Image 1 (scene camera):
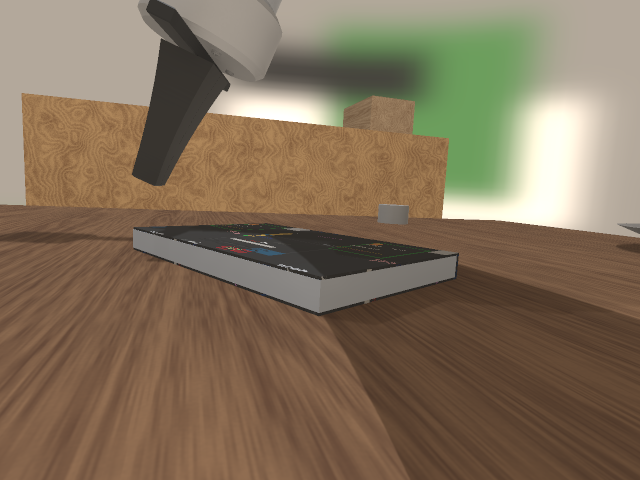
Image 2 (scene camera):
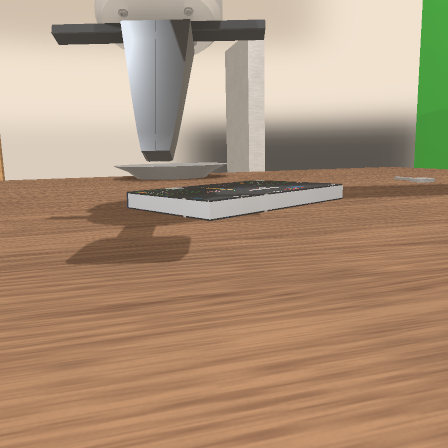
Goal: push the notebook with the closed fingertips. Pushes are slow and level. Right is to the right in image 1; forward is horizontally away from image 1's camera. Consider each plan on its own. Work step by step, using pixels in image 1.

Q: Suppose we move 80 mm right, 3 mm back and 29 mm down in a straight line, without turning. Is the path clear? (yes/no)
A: Path of the gripper's tip: (148, 181) to (290, 241)
Height above the table: 34 mm to 5 mm
After 61 mm, a finger hits the notebook at (258, 229).
Answer: no

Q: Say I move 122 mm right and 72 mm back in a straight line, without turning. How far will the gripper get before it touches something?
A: Path of the gripper's tip: (148, 181) to (392, 195)
Height above the table: 34 mm to 34 mm
Nothing is in the way.
Answer: All the way

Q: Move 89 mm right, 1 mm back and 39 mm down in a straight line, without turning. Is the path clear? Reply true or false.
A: Path of the gripper's tip: (148, 181) to (305, 260)
Height above the table: 34 mm to -6 mm
After 52 mm, a finger hits the notebook at (244, 227).
Answer: false

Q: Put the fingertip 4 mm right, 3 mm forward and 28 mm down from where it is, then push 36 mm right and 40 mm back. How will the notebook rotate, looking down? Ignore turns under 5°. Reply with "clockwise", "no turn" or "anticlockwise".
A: Center of mass: (282, 251)
Path: (156, 231) to (198, 244)
Looking along the push, its line passes 27 mm right of the center of mass.
Pushing on the right turns it counterclockwise.
Answer: anticlockwise

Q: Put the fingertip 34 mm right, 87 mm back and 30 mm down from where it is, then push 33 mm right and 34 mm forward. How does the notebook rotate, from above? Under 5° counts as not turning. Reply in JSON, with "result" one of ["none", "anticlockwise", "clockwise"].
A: Center of mass: (282, 251)
Path: (140, 268) to (252, 256)
Looking along the push, its line passes 1 mm left of the center of mass.
That leaves almost no lever to turn it.
Answer: {"result": "none"}
